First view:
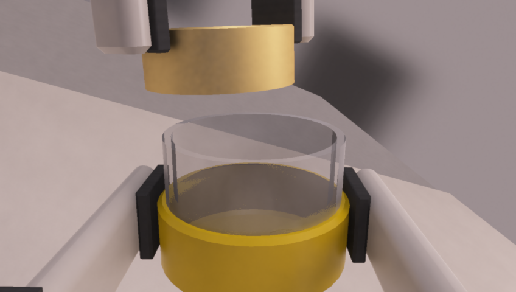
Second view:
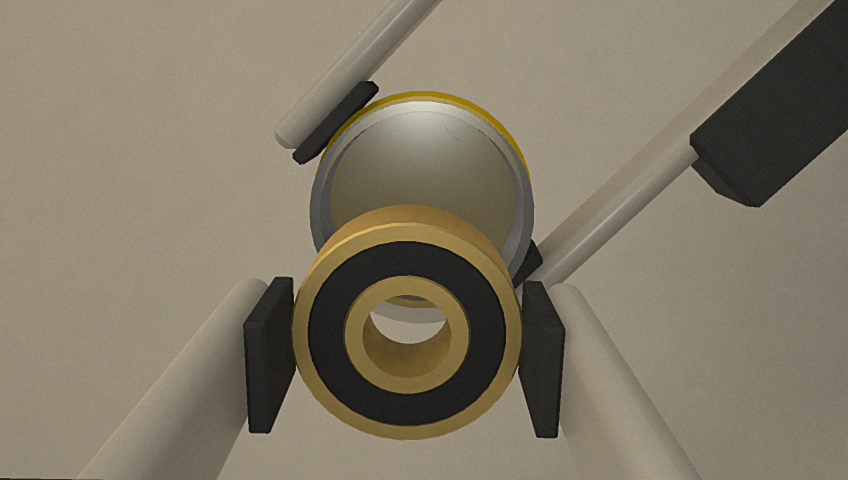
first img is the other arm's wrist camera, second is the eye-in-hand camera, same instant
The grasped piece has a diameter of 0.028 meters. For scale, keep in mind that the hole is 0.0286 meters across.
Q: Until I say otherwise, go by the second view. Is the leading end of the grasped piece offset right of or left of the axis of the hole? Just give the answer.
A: Left
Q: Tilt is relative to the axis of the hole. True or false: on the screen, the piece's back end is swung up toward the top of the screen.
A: False
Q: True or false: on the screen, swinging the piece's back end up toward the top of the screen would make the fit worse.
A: False
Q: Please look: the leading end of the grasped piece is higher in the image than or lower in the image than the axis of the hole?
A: Lower
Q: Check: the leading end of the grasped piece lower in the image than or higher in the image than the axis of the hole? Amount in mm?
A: Lower, 11.1 mm
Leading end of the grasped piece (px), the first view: (220, 83)
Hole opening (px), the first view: (254, 132)
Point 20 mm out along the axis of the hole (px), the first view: (254, 12)
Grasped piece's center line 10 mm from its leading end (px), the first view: (217, 29)
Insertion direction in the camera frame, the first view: [-0.01, 0.95, 0.30]
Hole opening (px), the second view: (421, 215)
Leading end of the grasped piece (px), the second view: (408, 306)
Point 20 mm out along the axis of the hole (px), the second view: (419, 245)
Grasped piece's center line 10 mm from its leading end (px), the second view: (407, 335)
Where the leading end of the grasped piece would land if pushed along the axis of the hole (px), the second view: (410, 292)
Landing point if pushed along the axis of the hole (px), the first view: (221, 119)
